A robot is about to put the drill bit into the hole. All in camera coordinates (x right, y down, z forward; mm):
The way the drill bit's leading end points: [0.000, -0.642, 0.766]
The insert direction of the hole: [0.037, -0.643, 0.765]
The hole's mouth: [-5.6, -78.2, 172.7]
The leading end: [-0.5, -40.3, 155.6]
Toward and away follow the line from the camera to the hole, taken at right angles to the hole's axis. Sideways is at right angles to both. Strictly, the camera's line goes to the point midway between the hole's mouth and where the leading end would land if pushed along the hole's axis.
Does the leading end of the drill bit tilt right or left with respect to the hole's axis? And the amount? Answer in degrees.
left, 2°
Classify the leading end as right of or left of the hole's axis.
right
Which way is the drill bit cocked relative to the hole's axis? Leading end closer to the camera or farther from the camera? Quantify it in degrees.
0°
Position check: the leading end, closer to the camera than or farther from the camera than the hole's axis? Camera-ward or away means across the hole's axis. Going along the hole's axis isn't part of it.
farther
